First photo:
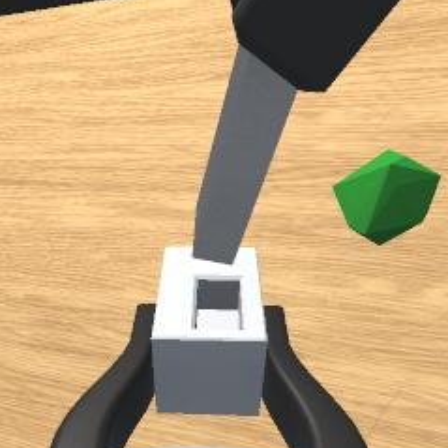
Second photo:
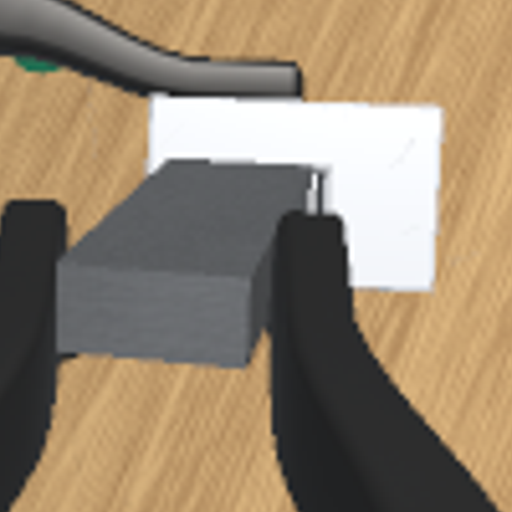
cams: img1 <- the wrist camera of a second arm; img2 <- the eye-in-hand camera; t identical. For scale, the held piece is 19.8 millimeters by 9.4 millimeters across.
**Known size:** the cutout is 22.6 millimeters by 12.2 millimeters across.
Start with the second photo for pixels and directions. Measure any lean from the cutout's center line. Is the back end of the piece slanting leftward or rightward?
It slants leftward.
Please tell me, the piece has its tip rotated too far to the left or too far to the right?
Too far to the right.
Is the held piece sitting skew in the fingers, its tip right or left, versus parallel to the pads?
right
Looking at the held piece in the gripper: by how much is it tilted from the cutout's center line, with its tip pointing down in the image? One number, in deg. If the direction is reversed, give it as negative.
-12
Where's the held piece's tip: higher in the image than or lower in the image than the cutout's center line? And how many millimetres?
higher, 2 mm
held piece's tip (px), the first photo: (213, 233)
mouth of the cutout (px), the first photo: (219, 300)
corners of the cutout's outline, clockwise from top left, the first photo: (197, 276), (240, 277), (243, 327), (195, 326)
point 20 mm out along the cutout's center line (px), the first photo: (221, 234)
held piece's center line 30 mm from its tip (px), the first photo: (250, 116)
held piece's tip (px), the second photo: (238, 194)
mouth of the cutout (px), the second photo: (248, 208)
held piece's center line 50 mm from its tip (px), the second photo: (166, 292)
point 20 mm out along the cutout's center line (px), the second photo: (256, 209)
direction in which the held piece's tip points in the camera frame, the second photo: [0.28, -0.24, 0.93]
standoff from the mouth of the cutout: 22 mm
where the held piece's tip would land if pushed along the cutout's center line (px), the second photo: (231, 195)
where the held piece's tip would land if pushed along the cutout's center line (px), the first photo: (211, 306)
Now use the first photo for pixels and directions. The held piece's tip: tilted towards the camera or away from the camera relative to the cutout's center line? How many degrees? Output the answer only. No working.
away, 11°
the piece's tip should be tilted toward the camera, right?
yes
